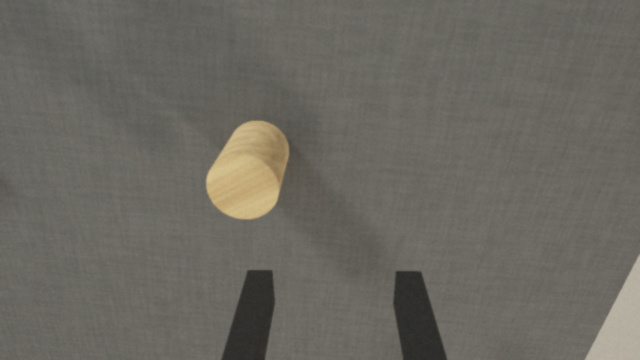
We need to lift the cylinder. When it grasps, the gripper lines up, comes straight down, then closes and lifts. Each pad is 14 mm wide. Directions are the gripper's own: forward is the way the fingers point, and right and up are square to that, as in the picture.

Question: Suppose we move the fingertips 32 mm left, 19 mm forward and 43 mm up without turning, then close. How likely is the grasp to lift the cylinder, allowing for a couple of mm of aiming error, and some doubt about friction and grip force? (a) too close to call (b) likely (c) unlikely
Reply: b
